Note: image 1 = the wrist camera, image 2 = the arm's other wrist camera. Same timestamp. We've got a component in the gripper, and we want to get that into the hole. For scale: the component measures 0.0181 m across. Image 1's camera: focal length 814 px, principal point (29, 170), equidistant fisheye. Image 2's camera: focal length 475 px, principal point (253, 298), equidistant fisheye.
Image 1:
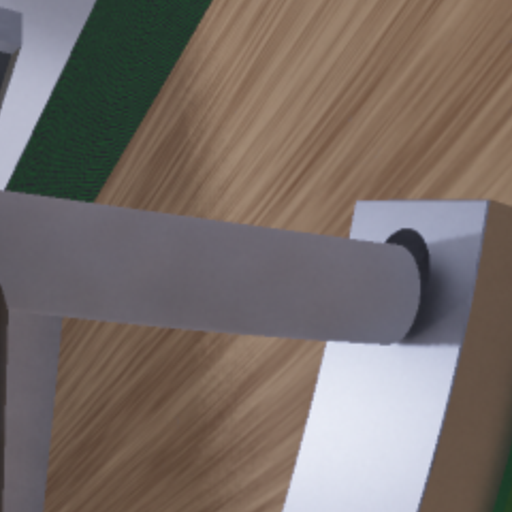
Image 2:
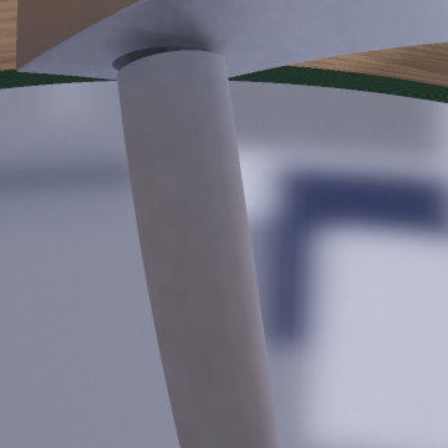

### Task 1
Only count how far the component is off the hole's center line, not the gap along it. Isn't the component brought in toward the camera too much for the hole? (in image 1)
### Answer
Yes
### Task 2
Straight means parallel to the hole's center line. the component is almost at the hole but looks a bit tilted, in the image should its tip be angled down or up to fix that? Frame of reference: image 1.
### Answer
its tip should be angled down.
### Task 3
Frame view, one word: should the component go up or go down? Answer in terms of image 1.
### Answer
up
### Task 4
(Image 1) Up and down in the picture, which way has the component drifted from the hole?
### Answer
Down
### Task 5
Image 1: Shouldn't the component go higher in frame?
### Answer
Yes
